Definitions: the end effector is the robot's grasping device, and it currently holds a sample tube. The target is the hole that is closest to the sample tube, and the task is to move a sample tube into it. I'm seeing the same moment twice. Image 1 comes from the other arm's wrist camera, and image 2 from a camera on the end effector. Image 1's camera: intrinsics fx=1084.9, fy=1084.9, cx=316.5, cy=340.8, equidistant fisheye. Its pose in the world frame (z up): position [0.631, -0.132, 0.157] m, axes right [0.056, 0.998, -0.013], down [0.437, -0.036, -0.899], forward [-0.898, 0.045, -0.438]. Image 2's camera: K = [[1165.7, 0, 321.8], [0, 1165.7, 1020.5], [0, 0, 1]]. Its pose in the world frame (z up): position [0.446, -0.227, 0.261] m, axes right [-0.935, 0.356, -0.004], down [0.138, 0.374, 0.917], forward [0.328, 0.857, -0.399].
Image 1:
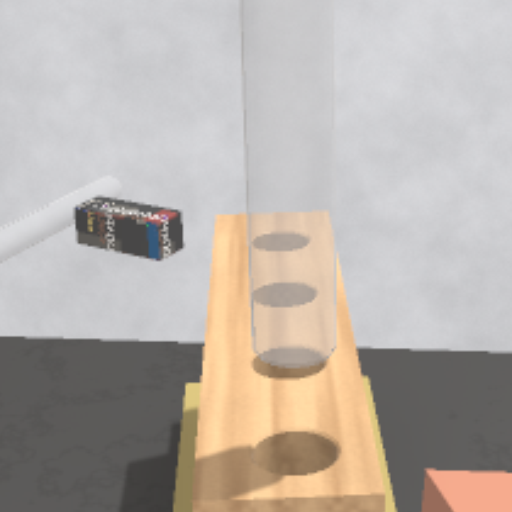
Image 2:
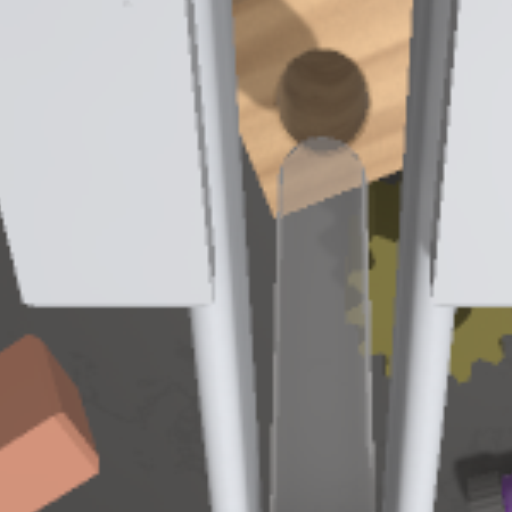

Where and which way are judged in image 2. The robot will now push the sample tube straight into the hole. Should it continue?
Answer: Yes. It's lined up and straight, so guide it straight in.
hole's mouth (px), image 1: [295, 450]
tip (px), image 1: [294, 350]
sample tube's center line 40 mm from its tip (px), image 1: [288, 89]
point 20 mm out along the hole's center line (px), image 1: [292, 337]
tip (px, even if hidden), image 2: [322, 181]
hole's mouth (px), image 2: [322, 104]
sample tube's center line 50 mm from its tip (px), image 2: [322, 430]
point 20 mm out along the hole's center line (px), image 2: [322, 188]
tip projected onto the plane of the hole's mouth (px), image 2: [322, 106]
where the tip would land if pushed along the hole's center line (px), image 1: [297, 451]
